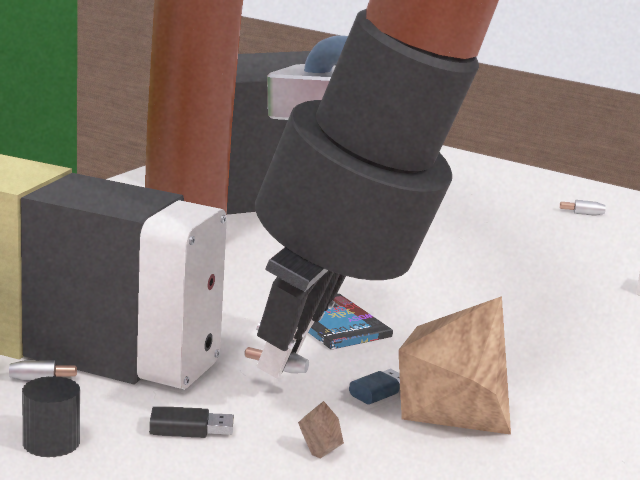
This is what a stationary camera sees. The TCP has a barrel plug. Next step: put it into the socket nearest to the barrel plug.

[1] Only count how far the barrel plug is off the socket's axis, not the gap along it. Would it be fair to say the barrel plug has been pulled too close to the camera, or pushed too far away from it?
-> pulled

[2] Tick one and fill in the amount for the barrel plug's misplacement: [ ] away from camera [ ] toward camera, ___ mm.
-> Toward camera, 2.0 mm

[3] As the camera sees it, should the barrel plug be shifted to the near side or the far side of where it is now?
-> the far side
